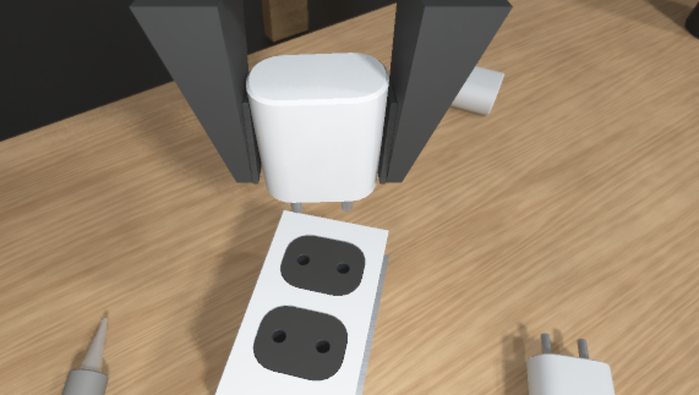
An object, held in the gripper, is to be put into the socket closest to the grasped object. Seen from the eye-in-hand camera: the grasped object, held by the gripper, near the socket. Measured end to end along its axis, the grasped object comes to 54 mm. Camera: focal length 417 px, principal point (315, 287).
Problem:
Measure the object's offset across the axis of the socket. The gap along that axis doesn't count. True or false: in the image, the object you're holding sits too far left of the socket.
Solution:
True

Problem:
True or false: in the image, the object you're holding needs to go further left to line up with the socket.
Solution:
False

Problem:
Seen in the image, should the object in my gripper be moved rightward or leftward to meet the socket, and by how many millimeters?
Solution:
Rightward, 0.9 mm

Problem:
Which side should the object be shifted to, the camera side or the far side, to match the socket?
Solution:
The far side, 1.2 mm.

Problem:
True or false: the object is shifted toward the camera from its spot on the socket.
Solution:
True

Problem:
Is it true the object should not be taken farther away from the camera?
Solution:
No

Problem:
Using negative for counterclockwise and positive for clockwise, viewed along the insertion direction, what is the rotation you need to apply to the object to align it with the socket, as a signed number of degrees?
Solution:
+14°

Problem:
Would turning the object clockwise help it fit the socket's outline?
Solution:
Yes.

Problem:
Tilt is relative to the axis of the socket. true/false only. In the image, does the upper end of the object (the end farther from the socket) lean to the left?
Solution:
true
